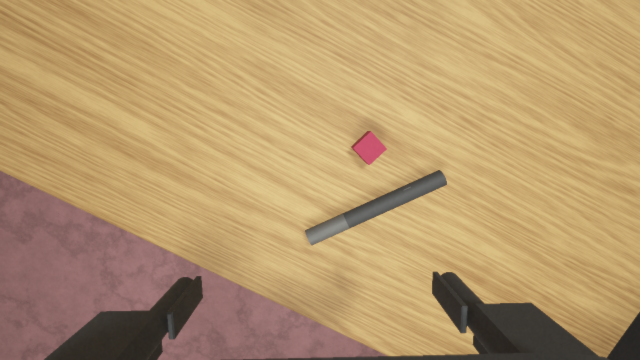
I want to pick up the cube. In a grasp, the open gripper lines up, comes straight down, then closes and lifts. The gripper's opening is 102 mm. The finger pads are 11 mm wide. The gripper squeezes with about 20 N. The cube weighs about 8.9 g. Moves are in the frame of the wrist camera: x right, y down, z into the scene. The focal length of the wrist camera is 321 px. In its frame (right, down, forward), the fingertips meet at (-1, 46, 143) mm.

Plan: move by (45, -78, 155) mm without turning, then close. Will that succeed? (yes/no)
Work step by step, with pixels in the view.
Open fingertips: (311, 146) and (421, 145)
Their height above the table: 9 mm
Way in: clear.
The fingers overlap it by 13 mm from their tips.
Width at the pads: 29 mm
Once gripped, the pads press on it head-on.
Weight: about 8.9 g
Center of mass: (368, 147), 2 mm horizontally from the middle of where it's gripped
The pads can hold that.
Answer: yes

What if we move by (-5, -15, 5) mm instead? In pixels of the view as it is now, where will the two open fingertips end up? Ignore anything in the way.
(196, 249) and (418, 245)

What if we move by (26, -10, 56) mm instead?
(278, 240) and (442, 237)

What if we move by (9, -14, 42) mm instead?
(245, 238) and (423, 234)

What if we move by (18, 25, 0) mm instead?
(242, 343) and (471, 338)

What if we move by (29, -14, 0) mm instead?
(268, 254) and (497, 249)

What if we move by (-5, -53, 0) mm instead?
(191, 166) and (420, 163)

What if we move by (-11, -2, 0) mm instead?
(178, 281) and (407, 276)

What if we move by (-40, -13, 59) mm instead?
(172, 235) and (335, 232)
